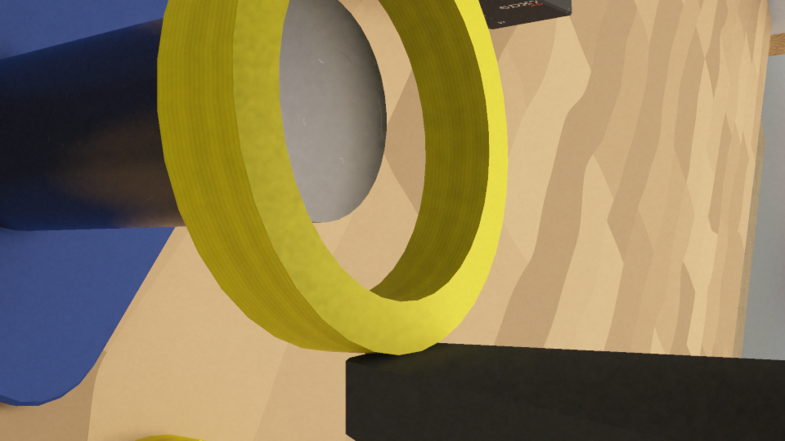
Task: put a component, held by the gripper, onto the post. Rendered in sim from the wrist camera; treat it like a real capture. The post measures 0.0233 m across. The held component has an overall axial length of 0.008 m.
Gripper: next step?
It's lined up and straight, so guide it straight on.

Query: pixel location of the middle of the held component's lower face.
(334, 127)

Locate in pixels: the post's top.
(320, 105)

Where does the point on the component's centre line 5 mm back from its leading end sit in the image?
(376, 120)

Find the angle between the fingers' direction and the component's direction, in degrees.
3°

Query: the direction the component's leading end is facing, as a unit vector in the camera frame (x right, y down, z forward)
[-0.83, 0.06, 0.56]

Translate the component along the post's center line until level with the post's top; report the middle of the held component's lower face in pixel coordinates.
(315, 129)

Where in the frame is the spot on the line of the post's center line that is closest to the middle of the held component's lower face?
(339, 102)

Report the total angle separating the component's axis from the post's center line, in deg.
2°
